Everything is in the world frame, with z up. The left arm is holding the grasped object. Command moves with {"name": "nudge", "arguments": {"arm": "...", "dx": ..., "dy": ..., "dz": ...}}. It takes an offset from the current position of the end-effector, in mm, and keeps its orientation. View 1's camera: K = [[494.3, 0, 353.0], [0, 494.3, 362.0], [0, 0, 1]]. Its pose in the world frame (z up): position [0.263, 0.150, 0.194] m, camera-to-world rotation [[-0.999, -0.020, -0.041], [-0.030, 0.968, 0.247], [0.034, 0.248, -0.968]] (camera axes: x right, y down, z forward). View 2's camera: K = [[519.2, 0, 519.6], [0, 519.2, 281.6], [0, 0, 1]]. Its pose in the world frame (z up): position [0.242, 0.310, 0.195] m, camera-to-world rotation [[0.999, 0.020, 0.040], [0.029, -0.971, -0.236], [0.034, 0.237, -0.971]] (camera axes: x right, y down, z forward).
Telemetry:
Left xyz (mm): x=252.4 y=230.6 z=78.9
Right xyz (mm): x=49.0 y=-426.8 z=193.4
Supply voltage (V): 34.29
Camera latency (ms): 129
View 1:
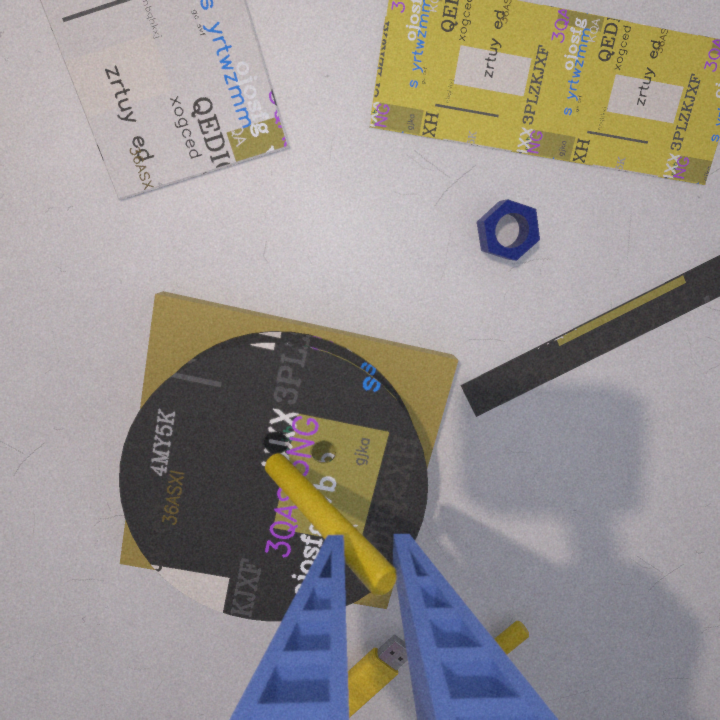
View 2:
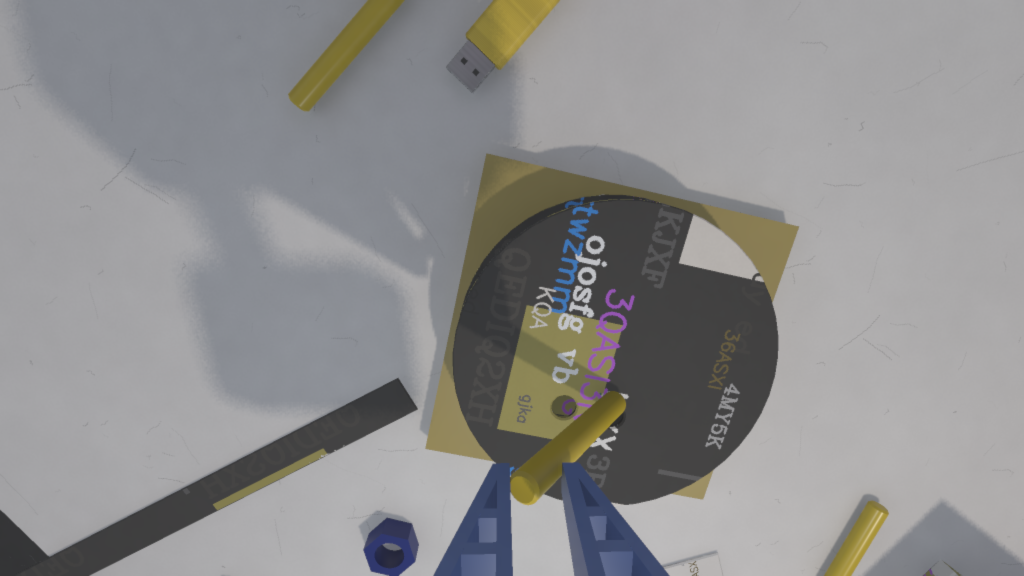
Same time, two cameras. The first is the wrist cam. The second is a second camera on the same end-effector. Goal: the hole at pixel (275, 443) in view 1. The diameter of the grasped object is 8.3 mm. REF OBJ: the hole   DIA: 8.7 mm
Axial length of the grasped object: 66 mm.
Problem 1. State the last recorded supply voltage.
34.29 V

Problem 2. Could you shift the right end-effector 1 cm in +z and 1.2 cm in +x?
{"name": "nudge", "arguments": {"arm": "right", "dx": 12.0, "dy": 0.0, "dz": 10.0}}
